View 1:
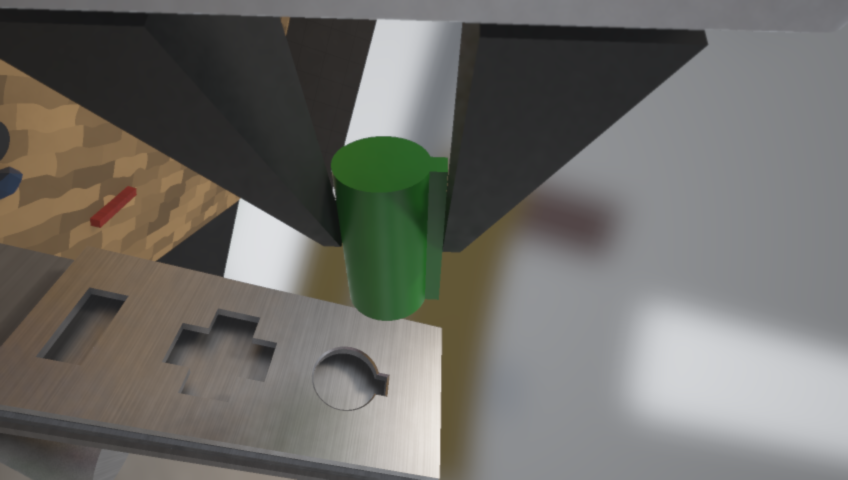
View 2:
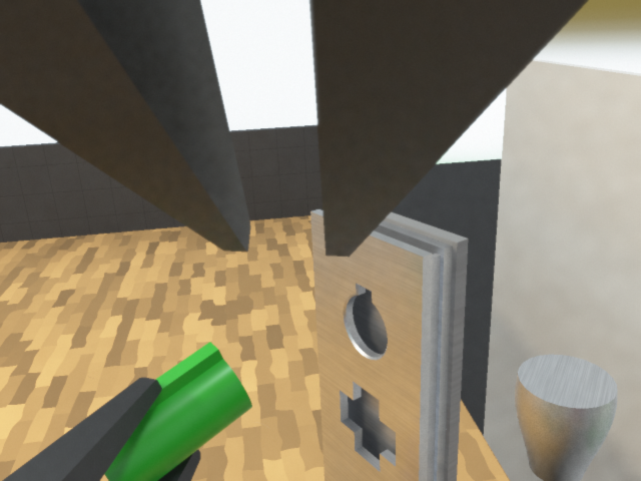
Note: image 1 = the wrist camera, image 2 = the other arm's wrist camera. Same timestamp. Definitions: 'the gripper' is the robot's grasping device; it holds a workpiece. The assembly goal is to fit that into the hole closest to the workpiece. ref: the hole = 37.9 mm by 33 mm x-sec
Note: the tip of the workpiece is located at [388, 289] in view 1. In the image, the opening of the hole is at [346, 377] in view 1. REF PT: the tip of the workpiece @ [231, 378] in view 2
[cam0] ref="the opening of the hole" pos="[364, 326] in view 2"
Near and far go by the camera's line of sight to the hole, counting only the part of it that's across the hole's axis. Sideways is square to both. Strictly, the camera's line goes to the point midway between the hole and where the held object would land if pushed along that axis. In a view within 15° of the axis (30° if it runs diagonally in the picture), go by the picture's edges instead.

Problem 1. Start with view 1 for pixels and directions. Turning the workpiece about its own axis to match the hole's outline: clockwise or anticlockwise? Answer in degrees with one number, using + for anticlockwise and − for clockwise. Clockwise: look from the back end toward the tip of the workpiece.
0
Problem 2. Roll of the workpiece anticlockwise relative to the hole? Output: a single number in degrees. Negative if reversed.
0
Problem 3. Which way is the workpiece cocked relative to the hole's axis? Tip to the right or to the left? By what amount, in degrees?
right, 17°
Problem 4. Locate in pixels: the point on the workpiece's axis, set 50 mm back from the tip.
[383, 188]
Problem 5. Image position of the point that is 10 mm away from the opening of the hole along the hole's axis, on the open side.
[350, 367]
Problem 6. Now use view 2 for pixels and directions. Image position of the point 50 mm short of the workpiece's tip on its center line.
[128, 454]
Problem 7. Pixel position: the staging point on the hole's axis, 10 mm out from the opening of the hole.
[348, 333]
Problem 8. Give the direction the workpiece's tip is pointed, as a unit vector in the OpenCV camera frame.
[0.76, -0.50, 0.41]
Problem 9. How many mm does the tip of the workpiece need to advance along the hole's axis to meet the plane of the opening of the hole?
75.3 mm
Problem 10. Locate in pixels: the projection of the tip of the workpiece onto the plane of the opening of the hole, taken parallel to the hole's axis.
[364, 323]
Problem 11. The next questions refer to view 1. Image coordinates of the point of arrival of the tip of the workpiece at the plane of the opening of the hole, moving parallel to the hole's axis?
[350, 377]
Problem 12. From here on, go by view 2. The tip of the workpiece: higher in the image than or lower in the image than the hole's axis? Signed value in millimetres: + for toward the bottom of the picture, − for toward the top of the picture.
-1.5
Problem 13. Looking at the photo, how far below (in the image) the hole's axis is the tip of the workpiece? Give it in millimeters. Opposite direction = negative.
-1.5
